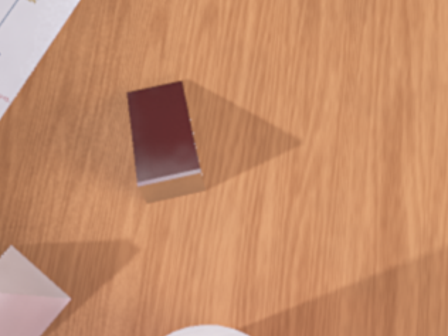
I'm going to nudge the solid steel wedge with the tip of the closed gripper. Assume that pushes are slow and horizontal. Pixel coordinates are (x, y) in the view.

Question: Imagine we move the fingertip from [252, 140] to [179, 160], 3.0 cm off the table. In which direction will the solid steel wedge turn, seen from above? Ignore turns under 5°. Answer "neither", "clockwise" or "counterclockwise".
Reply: clockwise
